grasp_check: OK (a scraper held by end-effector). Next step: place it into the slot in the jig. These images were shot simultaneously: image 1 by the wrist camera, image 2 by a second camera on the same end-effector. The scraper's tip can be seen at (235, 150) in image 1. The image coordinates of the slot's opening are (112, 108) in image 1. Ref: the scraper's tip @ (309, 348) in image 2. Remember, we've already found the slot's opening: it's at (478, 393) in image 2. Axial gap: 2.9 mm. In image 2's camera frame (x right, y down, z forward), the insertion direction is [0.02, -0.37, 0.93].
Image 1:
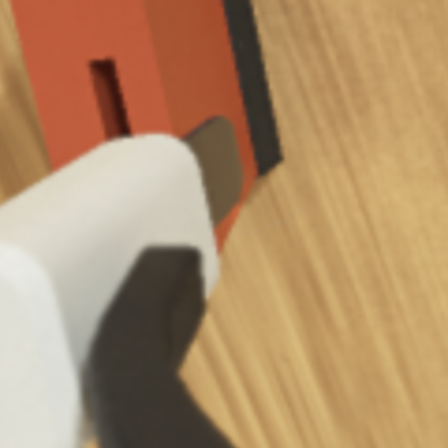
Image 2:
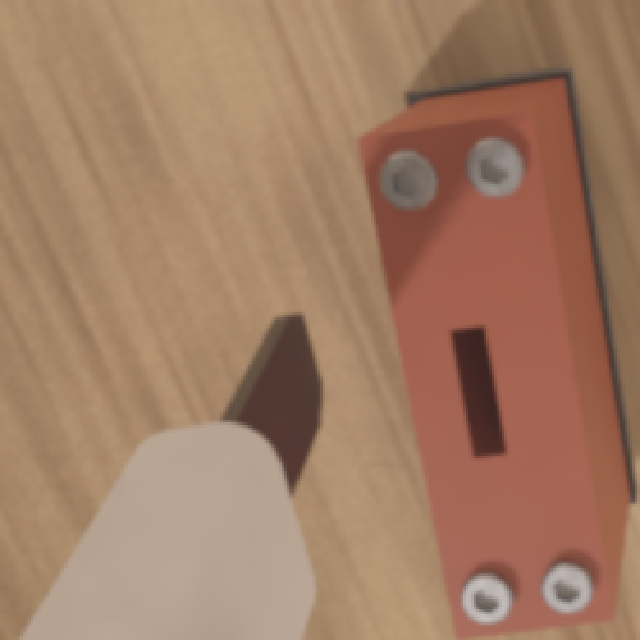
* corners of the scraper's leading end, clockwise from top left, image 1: (227, 123), (232, 122), (244, 176), (238, 177)
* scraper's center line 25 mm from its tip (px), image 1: (201, 181)
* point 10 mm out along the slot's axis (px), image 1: (96, 126)
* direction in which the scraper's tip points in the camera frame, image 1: [0.05, -0.24, 0.97]
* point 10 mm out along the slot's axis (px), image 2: (469, 412)
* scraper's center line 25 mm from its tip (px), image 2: (273, 425)
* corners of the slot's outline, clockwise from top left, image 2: (449, 330), (484, 325), (507, 454), (473, 458)
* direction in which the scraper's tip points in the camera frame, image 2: [0.00, -0.49, 0.87]
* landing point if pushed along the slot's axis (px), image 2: (313, 343)
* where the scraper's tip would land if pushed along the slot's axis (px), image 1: (238, 144)

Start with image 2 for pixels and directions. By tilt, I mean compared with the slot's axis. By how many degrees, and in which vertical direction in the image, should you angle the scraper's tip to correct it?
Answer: 8° down

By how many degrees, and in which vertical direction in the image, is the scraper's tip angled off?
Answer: 8° up

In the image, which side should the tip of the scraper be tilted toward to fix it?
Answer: Right

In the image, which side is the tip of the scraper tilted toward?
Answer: Left

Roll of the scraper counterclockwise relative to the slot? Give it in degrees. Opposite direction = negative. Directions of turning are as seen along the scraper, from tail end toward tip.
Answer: 2

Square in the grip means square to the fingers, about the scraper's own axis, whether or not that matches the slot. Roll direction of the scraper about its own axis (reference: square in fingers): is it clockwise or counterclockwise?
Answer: counterclockwise

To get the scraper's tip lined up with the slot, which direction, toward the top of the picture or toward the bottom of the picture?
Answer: down

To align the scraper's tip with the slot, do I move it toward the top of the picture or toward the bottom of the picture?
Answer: down

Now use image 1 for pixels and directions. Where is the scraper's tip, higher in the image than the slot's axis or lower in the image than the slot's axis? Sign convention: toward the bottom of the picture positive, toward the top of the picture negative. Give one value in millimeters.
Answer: 5.9

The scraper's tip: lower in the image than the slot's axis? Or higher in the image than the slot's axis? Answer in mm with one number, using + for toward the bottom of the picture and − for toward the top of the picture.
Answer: 5.9
